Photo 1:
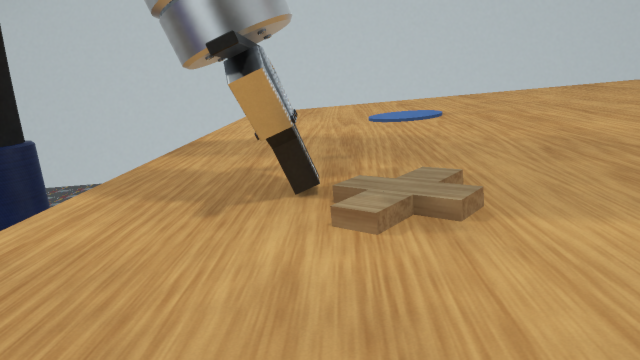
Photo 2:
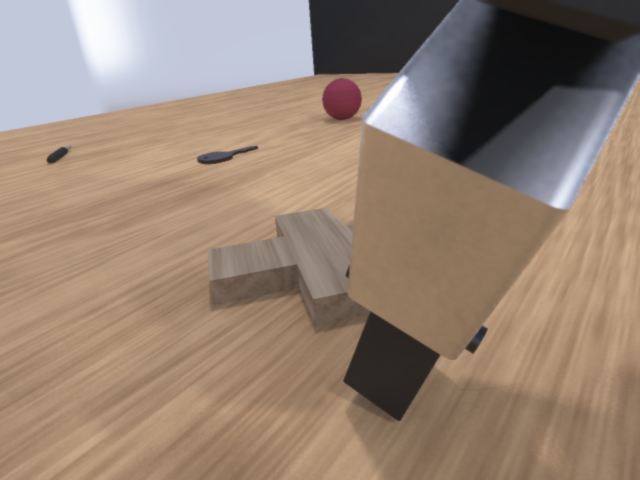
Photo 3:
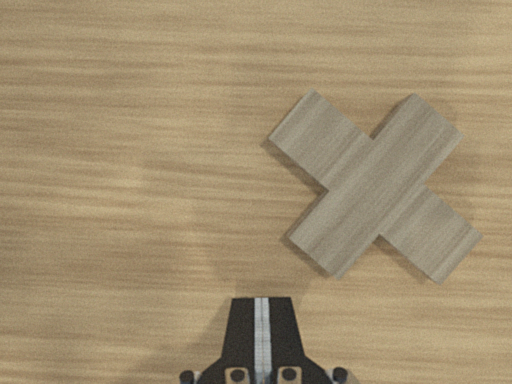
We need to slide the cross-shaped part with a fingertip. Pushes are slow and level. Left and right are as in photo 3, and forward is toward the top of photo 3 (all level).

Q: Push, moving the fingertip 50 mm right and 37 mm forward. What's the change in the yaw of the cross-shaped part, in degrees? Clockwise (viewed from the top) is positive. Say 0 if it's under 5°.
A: -34
